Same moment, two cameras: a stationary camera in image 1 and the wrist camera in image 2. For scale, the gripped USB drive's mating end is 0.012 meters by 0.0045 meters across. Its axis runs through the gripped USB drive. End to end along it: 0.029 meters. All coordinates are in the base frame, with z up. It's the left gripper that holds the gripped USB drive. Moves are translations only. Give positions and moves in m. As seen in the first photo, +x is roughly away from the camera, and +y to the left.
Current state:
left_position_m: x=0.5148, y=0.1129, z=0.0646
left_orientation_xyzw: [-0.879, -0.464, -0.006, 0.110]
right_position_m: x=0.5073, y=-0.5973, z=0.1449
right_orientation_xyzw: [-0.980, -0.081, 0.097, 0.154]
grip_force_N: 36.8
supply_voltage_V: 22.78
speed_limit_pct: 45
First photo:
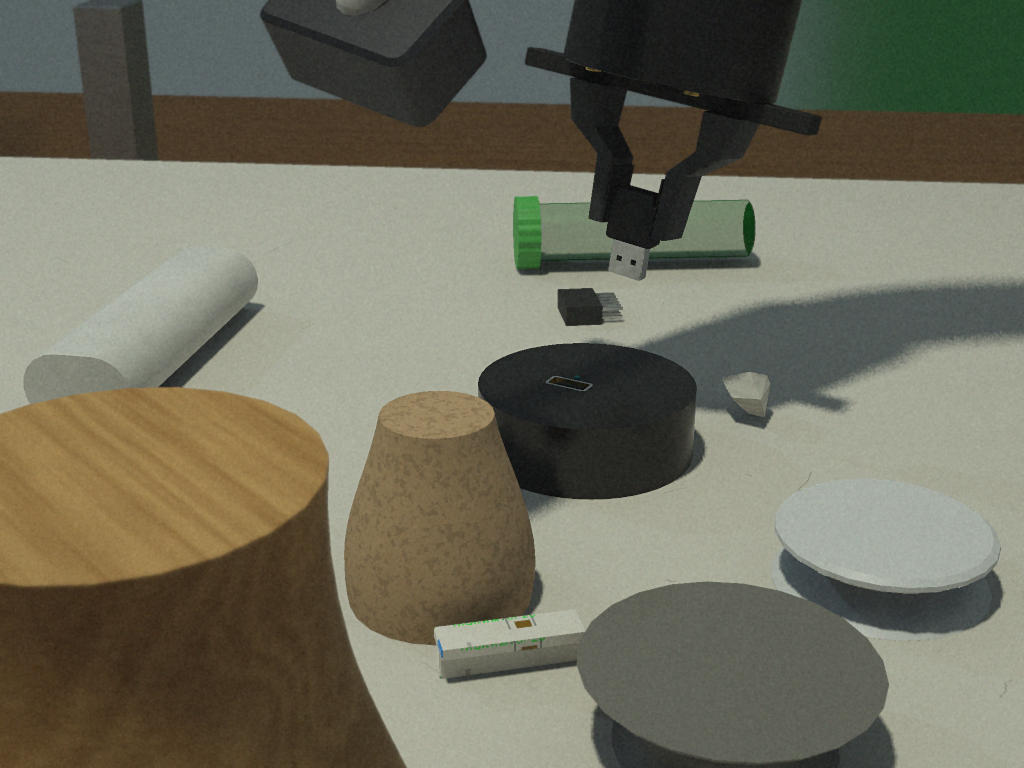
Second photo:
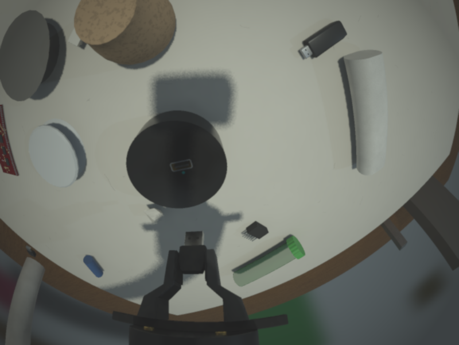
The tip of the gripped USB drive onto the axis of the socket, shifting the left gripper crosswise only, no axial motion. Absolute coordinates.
x=0.4828, y=0.1343, z=0.0646
